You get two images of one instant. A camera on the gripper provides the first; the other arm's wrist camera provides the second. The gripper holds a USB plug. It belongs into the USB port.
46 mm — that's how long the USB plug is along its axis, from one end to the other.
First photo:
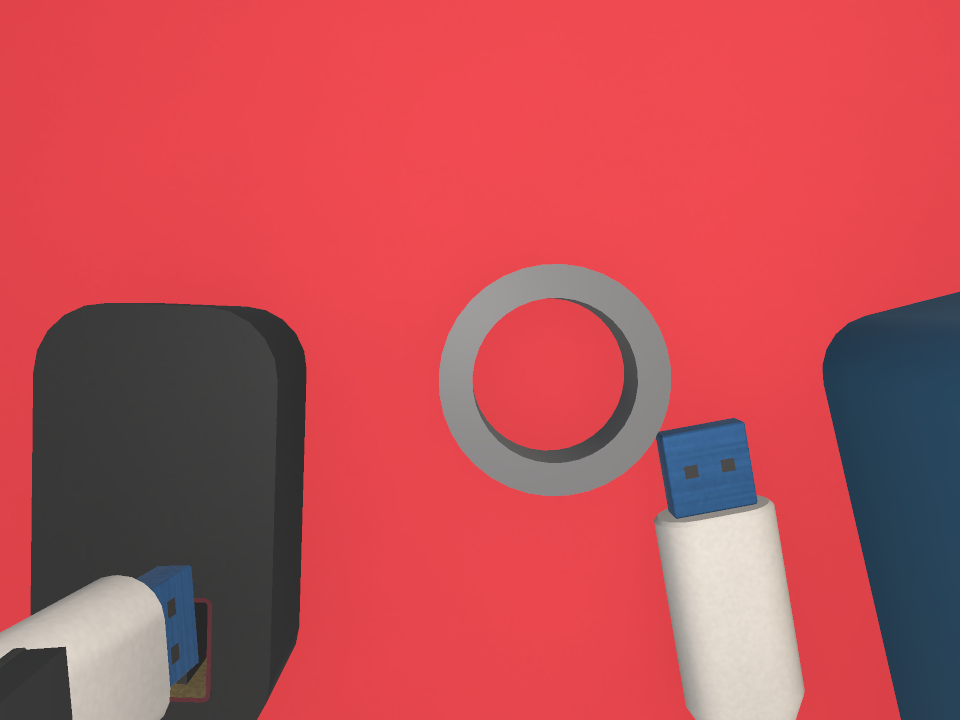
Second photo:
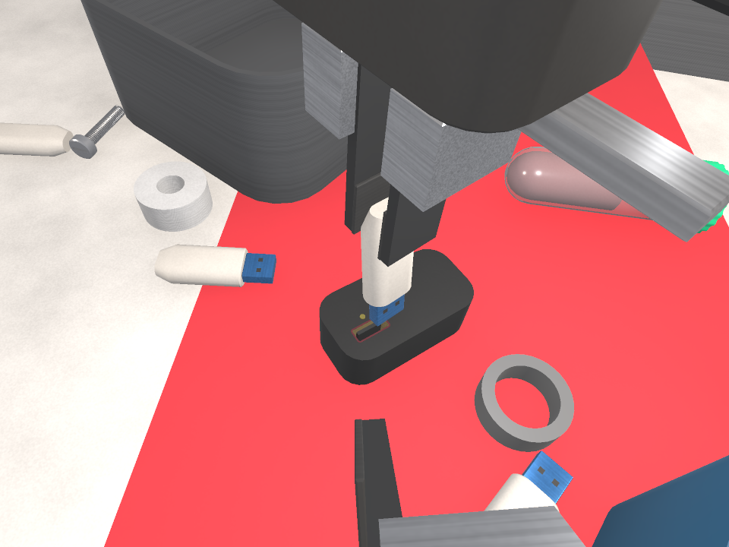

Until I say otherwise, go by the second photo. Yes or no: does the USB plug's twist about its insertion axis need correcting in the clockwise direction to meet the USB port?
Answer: Yes
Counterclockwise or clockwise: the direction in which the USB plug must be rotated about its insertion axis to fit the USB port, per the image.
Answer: clockwise
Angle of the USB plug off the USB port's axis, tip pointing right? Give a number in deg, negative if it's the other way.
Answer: 6
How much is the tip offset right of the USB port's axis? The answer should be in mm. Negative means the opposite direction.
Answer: 4.6
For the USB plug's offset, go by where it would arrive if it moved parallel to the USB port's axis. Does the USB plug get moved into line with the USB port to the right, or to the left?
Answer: left
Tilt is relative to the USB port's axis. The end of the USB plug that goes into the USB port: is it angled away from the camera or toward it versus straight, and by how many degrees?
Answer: Toward the camera, 6°
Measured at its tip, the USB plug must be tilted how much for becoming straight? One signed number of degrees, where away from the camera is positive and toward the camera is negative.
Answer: +6°
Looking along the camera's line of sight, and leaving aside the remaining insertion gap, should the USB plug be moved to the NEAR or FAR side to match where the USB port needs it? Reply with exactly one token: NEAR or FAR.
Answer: NEAR
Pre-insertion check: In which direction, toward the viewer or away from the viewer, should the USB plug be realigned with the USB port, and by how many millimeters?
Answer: Toward the viewer, 4.0 mm
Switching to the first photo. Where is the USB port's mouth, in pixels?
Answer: (187, 649)
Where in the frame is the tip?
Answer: (178, 614)
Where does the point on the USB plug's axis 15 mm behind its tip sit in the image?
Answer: (110, 663)
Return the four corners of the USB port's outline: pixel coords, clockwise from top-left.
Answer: (169, 601), (207, 602), (205, 698), (167, 697)
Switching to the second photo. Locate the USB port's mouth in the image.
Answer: (370, 328)
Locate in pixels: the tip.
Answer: (386, 313)
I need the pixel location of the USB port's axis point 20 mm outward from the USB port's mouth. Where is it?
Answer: (375, 295)
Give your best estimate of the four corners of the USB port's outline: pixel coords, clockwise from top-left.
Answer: (351, 330), (381, 315), (389, 325), (359, 341)
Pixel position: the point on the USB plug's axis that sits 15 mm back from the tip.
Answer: (387, 284)
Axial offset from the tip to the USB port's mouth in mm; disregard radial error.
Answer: 4.3 mm
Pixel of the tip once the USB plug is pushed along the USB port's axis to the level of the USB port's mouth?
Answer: (385, 320)
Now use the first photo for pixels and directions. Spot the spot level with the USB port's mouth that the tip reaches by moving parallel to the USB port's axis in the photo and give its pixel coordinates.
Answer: (189, 602)
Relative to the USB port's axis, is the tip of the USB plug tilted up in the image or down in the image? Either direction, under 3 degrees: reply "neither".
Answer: neither
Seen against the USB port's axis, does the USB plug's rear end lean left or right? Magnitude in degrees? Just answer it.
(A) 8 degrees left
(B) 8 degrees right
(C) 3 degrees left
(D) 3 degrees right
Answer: A
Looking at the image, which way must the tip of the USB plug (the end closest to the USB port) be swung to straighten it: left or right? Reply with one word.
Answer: left
